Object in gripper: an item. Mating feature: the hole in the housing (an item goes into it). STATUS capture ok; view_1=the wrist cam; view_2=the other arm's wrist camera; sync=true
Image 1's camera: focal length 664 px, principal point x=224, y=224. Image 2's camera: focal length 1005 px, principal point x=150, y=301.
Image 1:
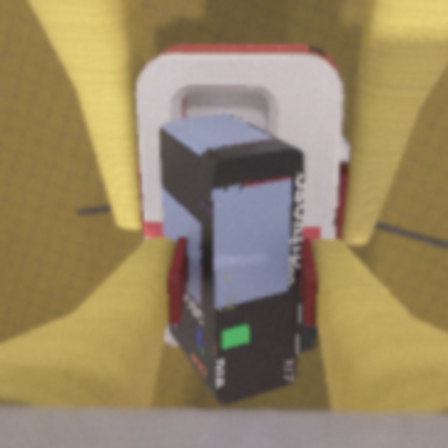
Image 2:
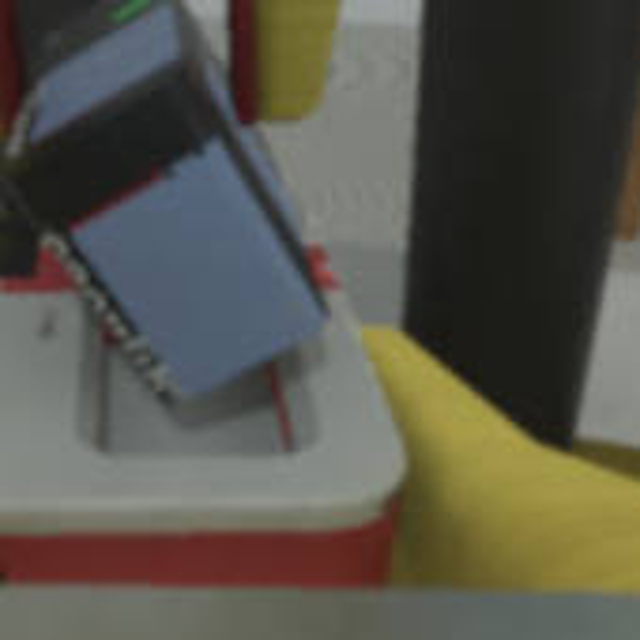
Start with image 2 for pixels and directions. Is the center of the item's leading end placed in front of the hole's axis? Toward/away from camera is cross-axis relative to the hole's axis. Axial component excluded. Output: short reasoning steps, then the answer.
Image 2: leading end at x=223, y=251, hole at x=184, y=305
Image 1: leading end at x=202, y=230, hole at x=225, y=210
Let g be the gap along the axis, d the offset away from image 2's camera, and s the offset to the right in image 2
s ≈ 4.3 mm
In image 2 it looks 6.4 mm out along the axis: 0.88 g + 0.48 d - 0.01 s = 6.4
In image 1 it looks 5.9 mm out along the axis: 0.39 g + 0.9 d + 0.18 s = 5.9
Solving: g = 5.5 mm, d = 3.3 mm
Final answer: no

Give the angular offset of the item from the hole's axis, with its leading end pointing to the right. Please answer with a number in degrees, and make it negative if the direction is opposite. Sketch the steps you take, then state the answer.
Leading end at x=223, y=251
20 mm back along its center line: x=133, y=110
If it were straight, that would be at x=230, y=84
The difference has a component of 95.9 px to the left
At about 9.21 px/mm, that's 95.9 / 9.21 = 10.4 mm
Its rear end leans asin(10.4 / 20) = 31° that way, so its leading end points to the right
Final answer: 31

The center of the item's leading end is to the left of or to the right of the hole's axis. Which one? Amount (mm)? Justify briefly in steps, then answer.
Leading end at x=223, y=251, hole at x=184, y=305
Gap along the axis ≈ 5.6 mm
Pushed straight in, it lands at x=221, y=293
Its miss has a component of 36.4 px to the right
Scale that way ≈ 8.44 px/mm
Offset = 36.4 / 8.44 = 4.3 mm
Final answer: right, 4.3 mm

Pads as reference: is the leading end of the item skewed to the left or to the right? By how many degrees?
right, 27°

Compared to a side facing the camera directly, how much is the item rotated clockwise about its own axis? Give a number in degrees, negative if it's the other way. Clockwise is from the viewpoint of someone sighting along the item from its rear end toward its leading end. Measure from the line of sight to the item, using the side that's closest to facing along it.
9
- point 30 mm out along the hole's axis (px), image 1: x=207, y=268
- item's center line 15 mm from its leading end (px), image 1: x=230, y=257
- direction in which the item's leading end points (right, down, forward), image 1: [-0.42, -0.37, 0.83]
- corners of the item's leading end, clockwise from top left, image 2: x=151, y=204, x=265, y=139, x=334, y=324, x=162, y=412
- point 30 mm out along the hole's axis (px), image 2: x=190, y=50
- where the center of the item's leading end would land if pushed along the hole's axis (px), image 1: x=205, y=221
